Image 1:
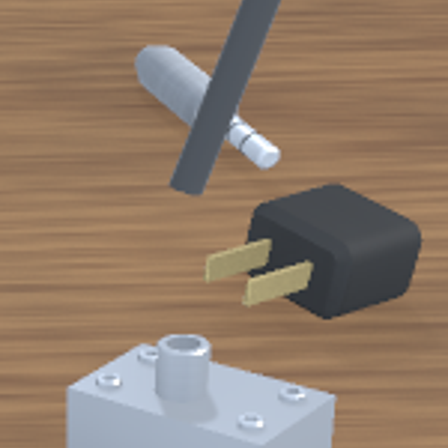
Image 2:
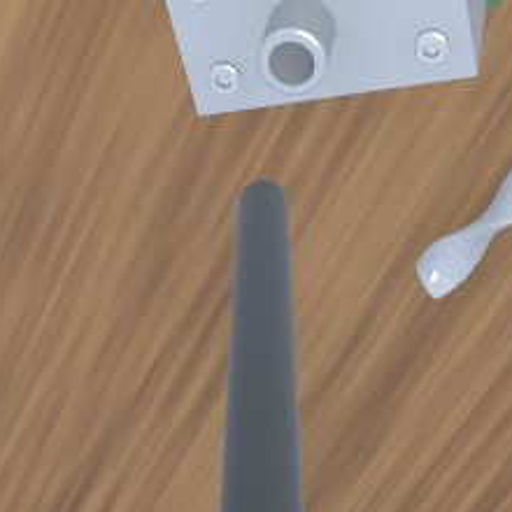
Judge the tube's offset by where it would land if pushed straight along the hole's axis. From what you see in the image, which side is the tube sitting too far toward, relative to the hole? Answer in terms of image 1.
The left
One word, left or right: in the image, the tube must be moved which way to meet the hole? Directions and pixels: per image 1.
right
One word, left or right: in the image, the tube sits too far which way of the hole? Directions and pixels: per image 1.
left
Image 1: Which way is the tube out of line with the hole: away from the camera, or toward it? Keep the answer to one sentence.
It is out of line toward the camera.
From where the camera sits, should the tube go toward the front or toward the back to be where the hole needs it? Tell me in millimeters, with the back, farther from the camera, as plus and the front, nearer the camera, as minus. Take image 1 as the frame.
+2.4 mm
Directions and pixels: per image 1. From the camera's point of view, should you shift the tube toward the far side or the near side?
The far side
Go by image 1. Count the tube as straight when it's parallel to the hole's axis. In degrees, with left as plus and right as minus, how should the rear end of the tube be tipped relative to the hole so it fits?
+18°
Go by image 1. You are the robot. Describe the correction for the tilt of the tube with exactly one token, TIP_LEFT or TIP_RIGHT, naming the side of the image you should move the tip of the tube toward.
TIP_RIGHT
